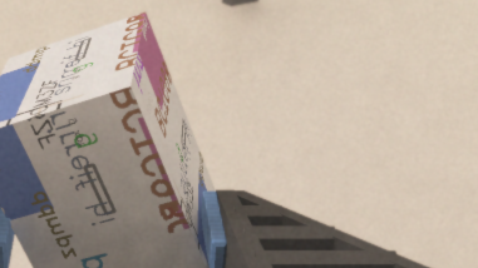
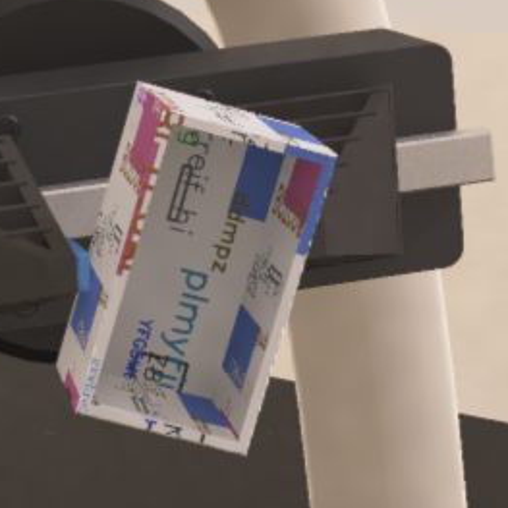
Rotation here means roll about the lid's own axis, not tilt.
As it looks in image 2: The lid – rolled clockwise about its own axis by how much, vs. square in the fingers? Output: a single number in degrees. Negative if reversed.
22
